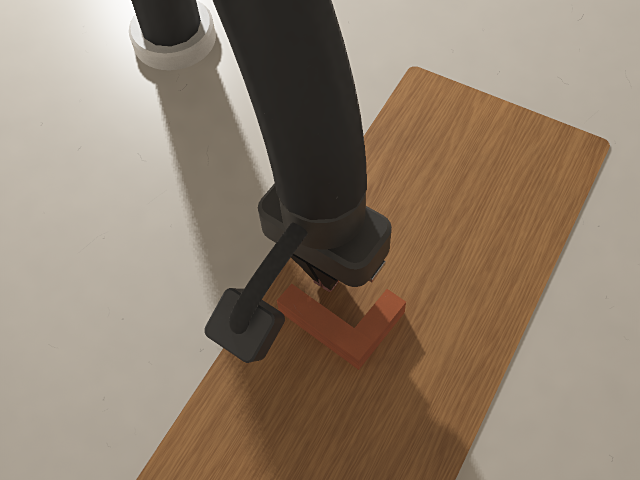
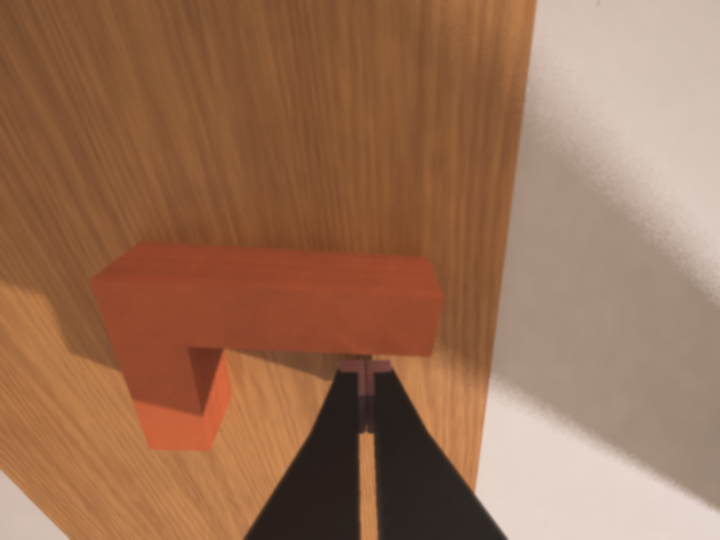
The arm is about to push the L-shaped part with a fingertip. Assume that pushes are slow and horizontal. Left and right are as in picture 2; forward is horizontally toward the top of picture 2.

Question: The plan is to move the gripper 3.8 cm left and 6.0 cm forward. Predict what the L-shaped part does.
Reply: It slides, and turns counterclockwise by about 50° (seen from above).

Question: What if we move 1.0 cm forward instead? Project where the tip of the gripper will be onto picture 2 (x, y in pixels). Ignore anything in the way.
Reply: (365, 359)
